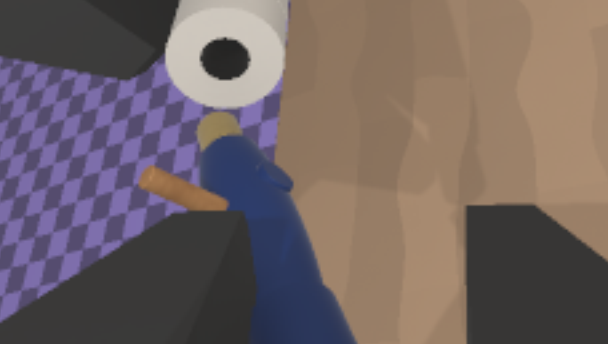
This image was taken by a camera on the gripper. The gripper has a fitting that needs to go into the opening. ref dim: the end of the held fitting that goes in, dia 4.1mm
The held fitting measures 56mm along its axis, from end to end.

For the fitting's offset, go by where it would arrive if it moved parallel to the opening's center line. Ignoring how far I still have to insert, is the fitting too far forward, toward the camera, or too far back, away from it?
It's too far back.
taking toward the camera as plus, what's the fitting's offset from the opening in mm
-7 mm
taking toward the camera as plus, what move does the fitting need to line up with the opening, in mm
+7 mm
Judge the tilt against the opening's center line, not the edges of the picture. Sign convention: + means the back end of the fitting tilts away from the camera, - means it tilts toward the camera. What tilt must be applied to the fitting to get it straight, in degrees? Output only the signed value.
+5
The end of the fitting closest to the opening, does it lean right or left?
It leans left.
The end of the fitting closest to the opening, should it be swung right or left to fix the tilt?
It should be swung right.
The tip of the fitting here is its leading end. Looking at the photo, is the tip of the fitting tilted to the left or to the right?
To the left.
